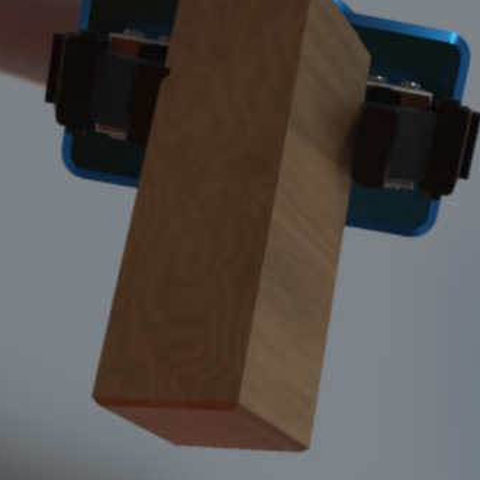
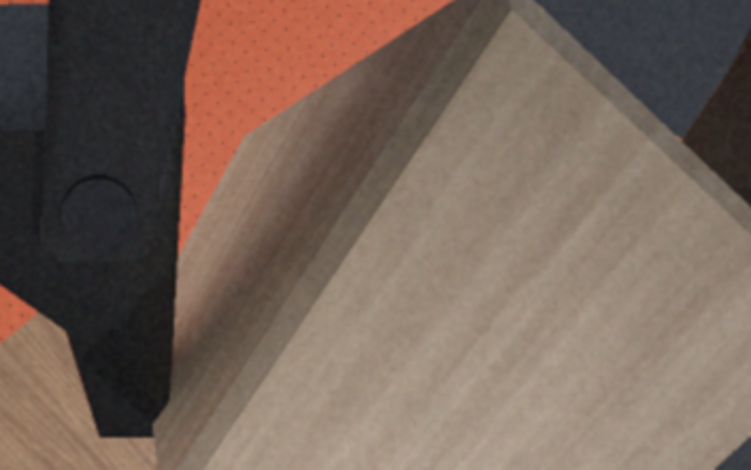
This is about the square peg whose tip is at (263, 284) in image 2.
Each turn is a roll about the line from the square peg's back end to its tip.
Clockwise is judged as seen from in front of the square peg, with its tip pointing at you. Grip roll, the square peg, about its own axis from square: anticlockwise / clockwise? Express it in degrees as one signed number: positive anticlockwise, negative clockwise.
30.9

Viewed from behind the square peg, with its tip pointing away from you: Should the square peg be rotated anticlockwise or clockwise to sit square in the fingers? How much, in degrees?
anticlockwise, 30.9°
